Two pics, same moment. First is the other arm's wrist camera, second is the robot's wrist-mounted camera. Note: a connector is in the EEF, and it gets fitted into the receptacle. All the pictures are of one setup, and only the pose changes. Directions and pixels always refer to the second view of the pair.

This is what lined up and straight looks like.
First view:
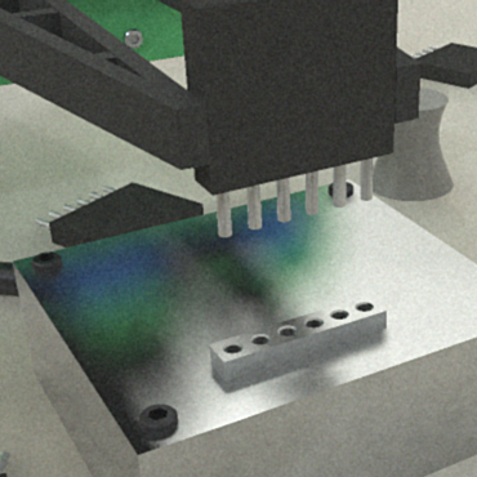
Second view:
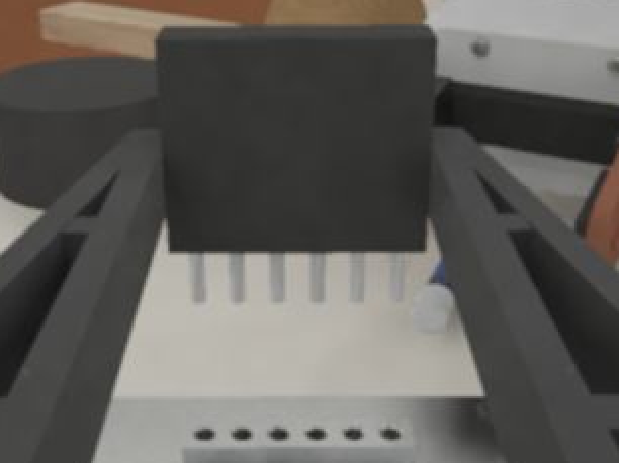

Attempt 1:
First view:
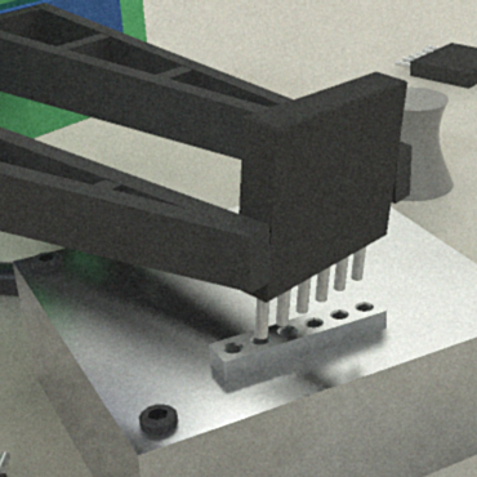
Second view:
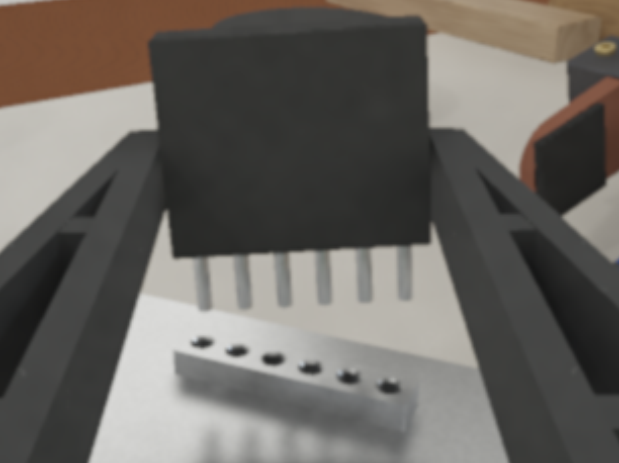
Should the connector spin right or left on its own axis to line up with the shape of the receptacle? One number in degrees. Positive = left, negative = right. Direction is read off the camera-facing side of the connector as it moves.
23
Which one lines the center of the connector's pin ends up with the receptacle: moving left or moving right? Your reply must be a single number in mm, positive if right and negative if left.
-1.7
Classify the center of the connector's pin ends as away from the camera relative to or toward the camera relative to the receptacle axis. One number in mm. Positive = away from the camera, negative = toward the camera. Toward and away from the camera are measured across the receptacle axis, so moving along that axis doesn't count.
3.7
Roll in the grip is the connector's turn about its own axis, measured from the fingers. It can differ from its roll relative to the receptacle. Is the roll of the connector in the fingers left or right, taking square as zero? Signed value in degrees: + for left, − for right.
0
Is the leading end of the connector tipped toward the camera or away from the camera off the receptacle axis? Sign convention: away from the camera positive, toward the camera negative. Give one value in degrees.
-4
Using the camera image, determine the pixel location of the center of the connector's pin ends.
(305, 303)
